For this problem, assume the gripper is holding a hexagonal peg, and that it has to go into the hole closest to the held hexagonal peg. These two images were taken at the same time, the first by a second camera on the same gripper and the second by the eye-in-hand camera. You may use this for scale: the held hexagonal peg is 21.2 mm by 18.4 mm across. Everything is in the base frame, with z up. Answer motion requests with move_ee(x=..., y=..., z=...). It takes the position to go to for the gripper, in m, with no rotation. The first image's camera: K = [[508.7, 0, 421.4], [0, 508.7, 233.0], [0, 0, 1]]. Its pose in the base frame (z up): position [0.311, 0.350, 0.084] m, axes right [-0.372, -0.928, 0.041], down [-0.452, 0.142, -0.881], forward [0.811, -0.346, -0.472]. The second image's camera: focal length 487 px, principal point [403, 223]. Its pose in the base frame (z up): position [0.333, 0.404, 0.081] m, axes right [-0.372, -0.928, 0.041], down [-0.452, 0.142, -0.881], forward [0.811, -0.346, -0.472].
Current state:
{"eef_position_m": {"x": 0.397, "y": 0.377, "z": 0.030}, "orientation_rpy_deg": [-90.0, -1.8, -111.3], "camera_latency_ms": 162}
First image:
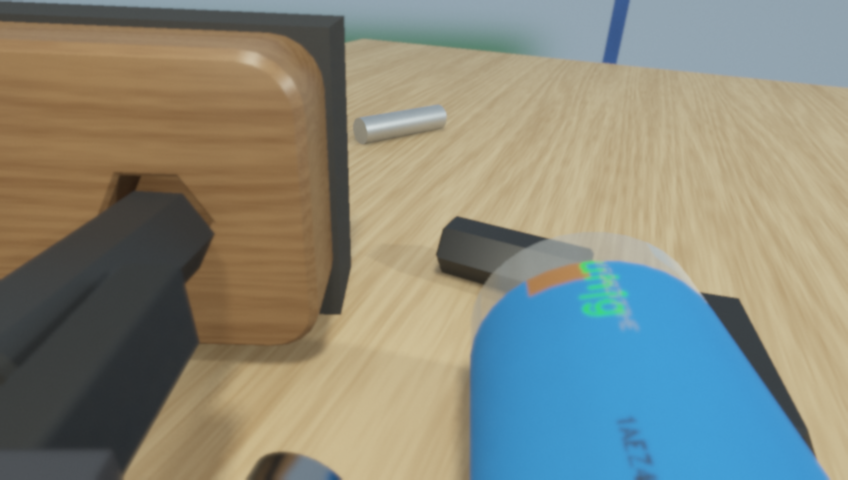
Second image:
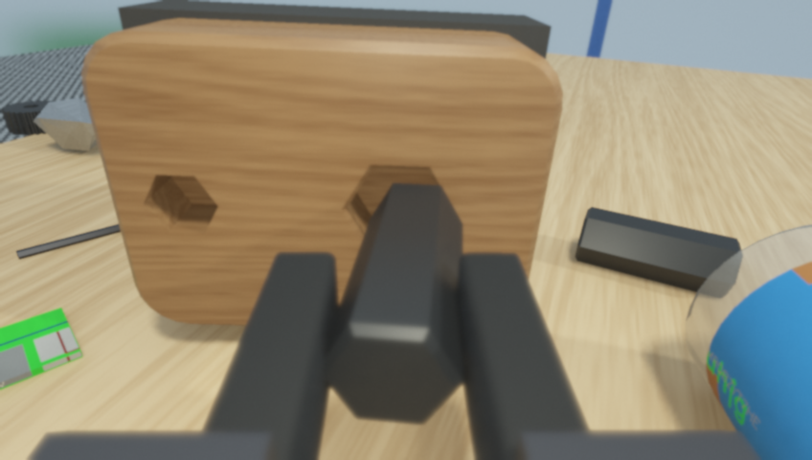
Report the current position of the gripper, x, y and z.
{"x": 0.397, "y": 0.377, "z": 0.030}
